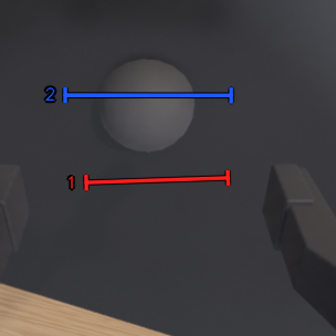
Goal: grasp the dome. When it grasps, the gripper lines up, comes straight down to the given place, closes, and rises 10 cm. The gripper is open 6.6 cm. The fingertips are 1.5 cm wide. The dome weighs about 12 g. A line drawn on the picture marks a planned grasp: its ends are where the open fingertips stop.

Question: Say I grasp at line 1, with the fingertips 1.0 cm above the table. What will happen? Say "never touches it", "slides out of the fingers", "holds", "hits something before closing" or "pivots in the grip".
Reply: never touches it
